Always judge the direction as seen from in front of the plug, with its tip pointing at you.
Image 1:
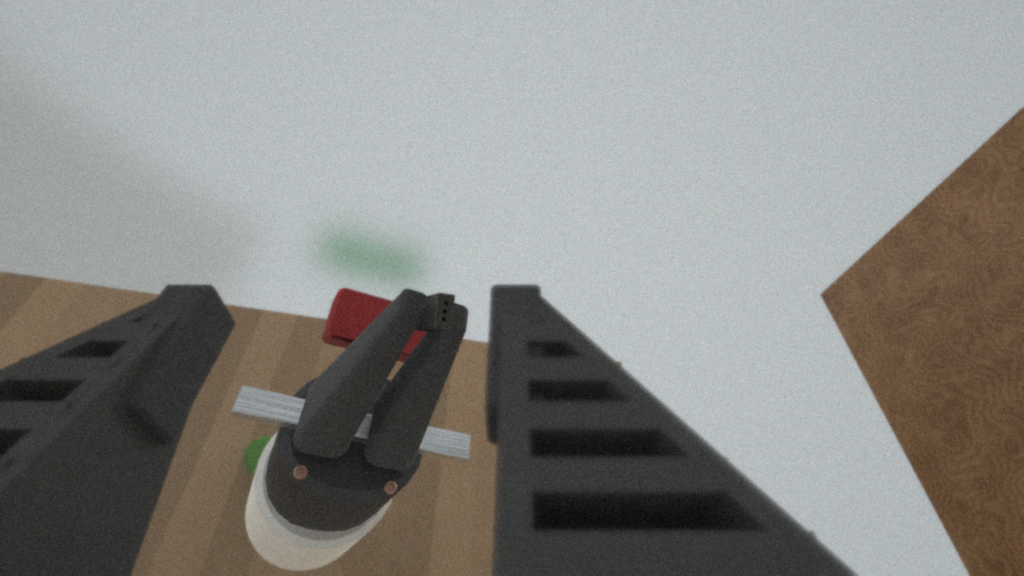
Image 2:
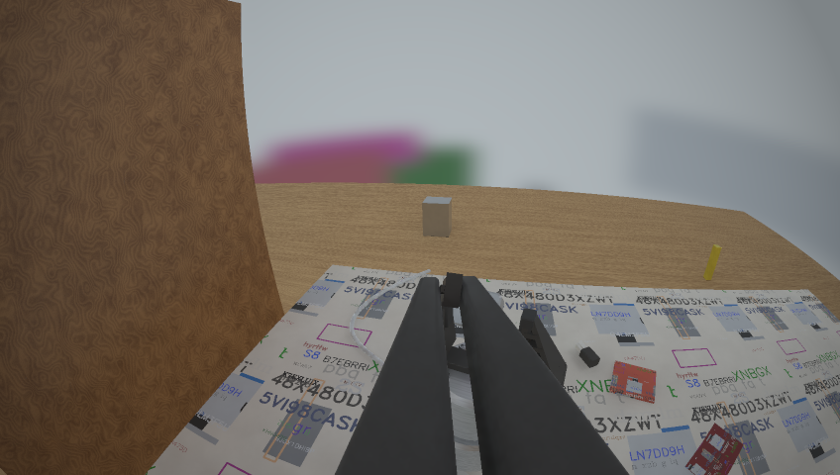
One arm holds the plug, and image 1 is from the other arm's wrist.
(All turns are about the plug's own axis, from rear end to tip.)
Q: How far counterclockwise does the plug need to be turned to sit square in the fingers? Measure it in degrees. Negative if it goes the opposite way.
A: -9.2

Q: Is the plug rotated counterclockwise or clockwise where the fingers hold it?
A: counterclockwise
